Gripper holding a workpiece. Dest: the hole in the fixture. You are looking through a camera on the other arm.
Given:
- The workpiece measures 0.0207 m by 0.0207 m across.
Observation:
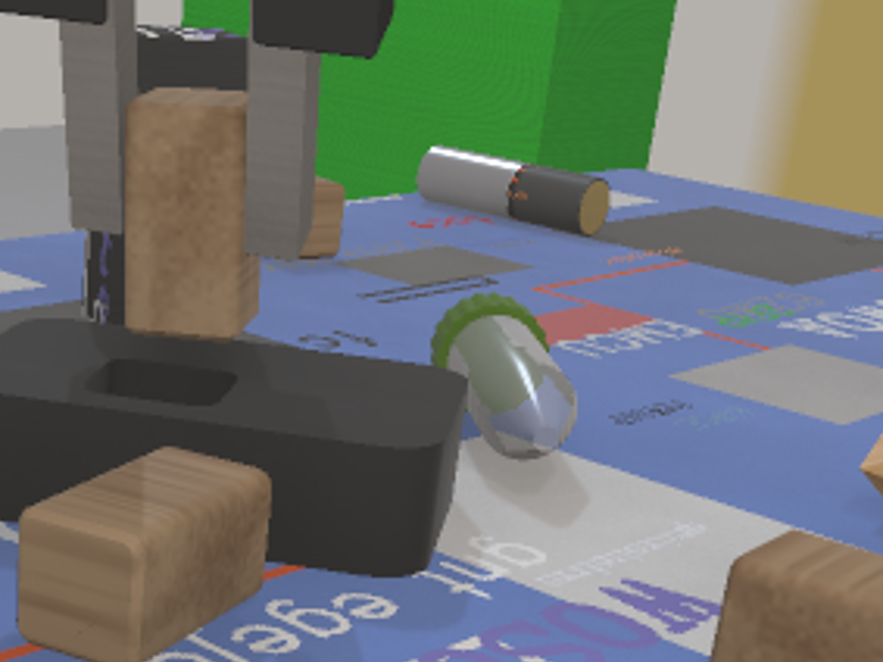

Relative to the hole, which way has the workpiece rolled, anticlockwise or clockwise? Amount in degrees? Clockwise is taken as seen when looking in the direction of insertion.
1 degree clockwise
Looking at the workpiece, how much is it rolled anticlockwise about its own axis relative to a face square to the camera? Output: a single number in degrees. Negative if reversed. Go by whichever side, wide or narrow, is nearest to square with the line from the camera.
-14
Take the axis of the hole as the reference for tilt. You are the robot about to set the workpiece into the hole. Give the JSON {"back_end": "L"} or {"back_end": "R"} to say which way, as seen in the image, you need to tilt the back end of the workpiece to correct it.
{"back_end": "R"}
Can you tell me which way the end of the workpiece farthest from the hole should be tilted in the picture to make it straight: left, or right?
Right
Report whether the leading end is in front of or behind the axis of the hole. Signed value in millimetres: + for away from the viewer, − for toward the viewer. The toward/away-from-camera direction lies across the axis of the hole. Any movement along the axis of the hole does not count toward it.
19.4
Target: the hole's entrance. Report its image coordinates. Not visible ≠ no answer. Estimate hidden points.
(161, 381)
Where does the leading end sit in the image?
(192, 325)
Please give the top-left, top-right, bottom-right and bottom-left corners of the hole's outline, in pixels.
(74, 390), (114, 356), (244, 373), (213, 409)
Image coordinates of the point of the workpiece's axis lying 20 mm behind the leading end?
(194, 210)
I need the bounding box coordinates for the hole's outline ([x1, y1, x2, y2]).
[74, 356, 244, 409]
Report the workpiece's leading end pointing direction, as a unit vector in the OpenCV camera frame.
[-0.02, 0.89, 0.46]
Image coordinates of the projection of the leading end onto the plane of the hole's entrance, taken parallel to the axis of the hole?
(190, 354)
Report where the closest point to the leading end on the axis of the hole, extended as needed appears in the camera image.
(163, 351)
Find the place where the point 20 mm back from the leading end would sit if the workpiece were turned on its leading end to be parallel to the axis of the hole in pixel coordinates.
(200, 210)
